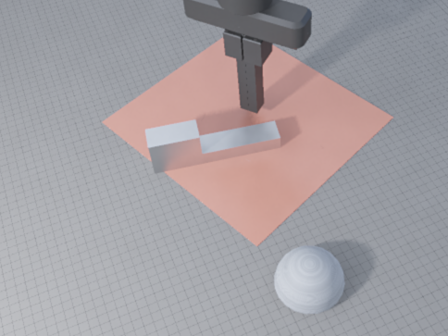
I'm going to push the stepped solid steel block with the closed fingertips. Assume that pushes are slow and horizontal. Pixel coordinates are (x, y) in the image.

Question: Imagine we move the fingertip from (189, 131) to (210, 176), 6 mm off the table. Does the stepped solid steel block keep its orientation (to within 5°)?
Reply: No
